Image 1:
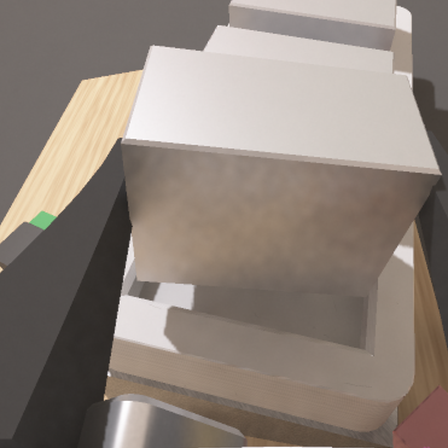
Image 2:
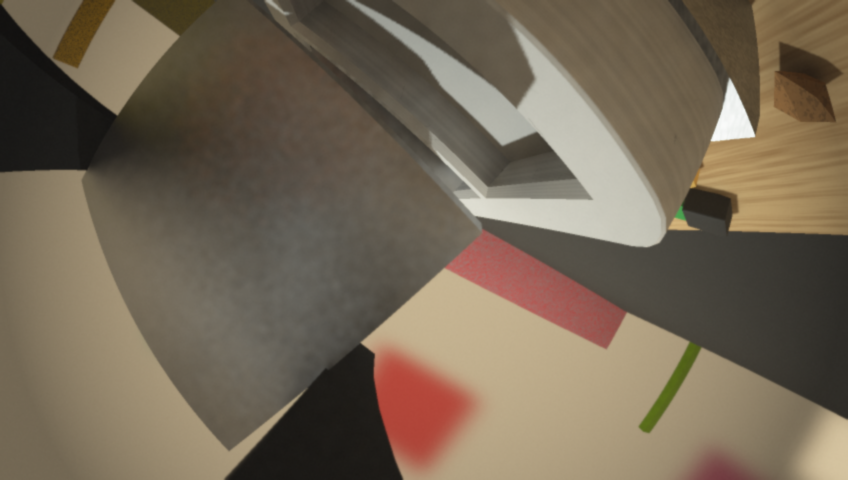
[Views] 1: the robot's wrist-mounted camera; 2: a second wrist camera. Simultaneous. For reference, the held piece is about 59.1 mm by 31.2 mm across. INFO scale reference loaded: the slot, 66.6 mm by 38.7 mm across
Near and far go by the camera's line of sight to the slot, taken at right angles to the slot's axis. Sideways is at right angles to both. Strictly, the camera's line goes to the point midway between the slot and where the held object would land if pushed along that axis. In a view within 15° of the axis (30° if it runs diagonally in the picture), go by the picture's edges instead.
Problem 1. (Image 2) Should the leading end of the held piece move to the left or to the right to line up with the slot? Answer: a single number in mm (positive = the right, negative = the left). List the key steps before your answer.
Leading end at (348, 107), slot at (384, 66)
Gap along the axis ≈ 10.2 mm
Pushed straight in, it lands at (389, 68)
Its miss has a component of 4.9 px to the right
Scale that way ≈ 5.4 px/mm
Offset = 4.9 / 5.4 = 0.9 mm
Final answer: -0.9
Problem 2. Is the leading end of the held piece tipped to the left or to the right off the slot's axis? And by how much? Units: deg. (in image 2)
Right, 5°
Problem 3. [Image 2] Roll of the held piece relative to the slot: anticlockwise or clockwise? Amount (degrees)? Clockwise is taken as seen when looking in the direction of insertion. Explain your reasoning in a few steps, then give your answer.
Across its leading end, its midline runs from (270, 32) to (465, 230)
Matched to the slot, that would run from (259, 17) to (458, 229)
So it's rolled about 12° anticlockwise
Final answer: Anticlockwise, 12°
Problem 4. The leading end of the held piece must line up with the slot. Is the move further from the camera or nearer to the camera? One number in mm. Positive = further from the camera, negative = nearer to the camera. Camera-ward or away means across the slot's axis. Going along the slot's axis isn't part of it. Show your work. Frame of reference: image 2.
Image 2: leading end at (348, 107), slot at (384, 66)
Image 1: leading end at (254, 240), slot at (258, 258)
Let g be the gap along the axis, d the offset away from image 2's camera, and s the offset to the right in image 2
s ≈ 0.9 mm
In image 2 it looks 9.4 mm out along the axis: 0.95 g + 0.31 d = 9.4
In image 1 it looks 5.0 mm out along the axis: 0.54 g + 0.75 d + 0.37 s = 5.0
Solving: g = 10.3 mm, d = -1.2 mm
Final answer: 1.2
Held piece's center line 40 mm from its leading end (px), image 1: (277, 135)
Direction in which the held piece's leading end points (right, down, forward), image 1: [-0.13, 0.68, 0.73]
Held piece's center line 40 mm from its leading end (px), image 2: (201, 262)
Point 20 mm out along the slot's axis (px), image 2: (305, 145)
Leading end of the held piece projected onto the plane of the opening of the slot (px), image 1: (253, 260)
